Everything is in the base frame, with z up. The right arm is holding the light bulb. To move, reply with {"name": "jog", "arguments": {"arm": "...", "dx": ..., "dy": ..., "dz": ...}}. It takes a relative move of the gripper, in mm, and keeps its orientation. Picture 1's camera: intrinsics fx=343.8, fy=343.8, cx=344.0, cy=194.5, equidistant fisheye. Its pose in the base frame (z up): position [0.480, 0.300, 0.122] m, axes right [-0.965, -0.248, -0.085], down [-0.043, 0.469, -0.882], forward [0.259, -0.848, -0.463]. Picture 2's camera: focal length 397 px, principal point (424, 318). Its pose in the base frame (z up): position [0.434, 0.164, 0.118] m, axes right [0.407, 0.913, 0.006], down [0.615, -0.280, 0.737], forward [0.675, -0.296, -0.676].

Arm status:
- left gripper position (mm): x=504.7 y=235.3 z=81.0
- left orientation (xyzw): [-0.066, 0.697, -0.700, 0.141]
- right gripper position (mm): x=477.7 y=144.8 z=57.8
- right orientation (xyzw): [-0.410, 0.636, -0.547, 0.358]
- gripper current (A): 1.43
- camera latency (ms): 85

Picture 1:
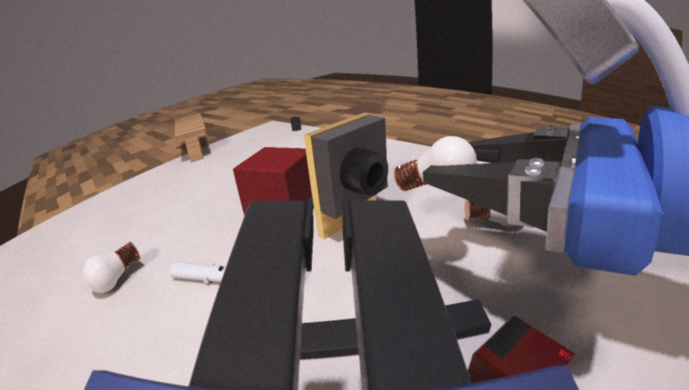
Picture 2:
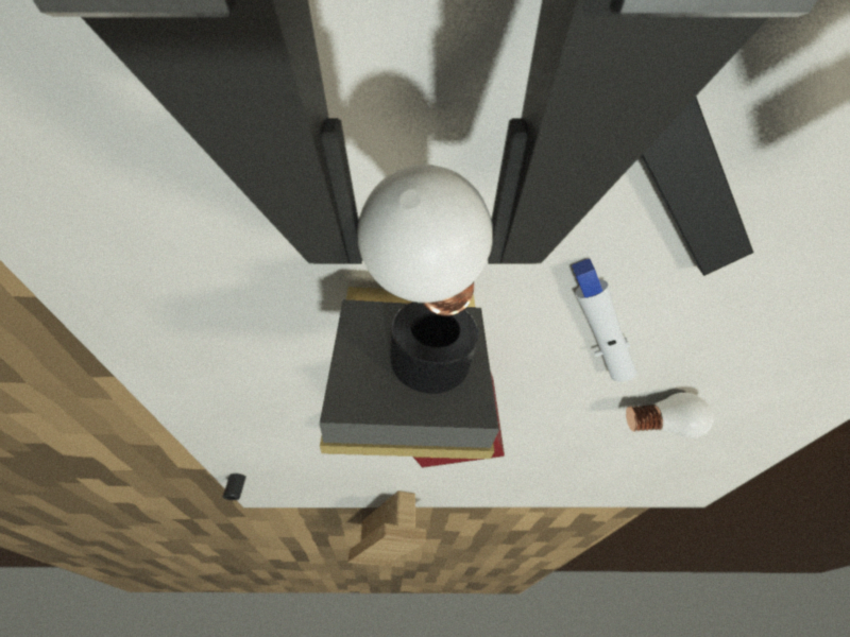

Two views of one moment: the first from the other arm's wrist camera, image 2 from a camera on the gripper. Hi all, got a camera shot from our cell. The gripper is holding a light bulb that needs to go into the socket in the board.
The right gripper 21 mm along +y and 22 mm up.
{"name": "jog", "arguments": {"arm": "right", "dx": 0.0, "dy": 21.0, "dz": 22.0}}
